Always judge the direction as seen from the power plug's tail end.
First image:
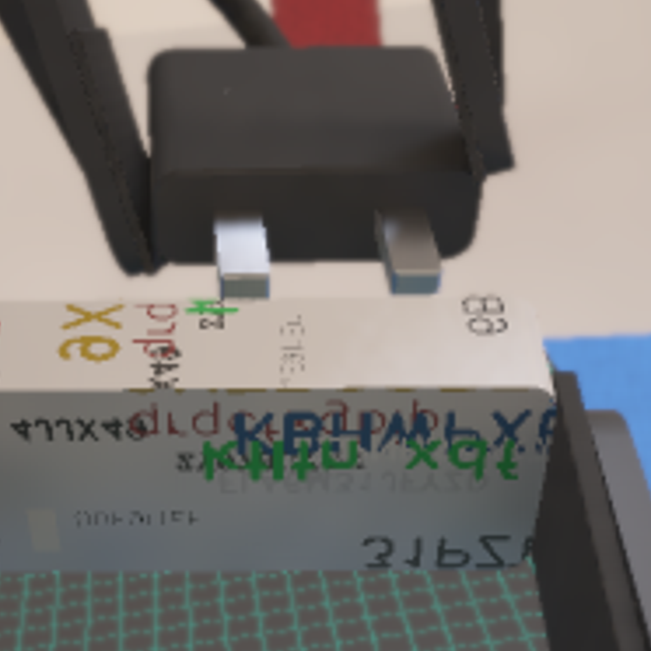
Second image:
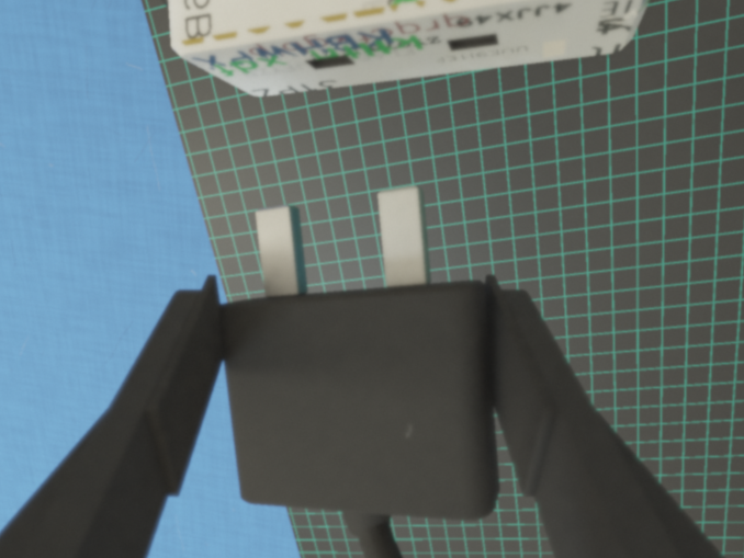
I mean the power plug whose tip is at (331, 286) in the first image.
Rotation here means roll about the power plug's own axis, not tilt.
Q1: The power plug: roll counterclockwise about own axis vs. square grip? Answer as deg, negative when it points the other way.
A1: 21

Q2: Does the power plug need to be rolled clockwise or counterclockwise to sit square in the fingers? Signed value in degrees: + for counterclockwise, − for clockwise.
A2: -21
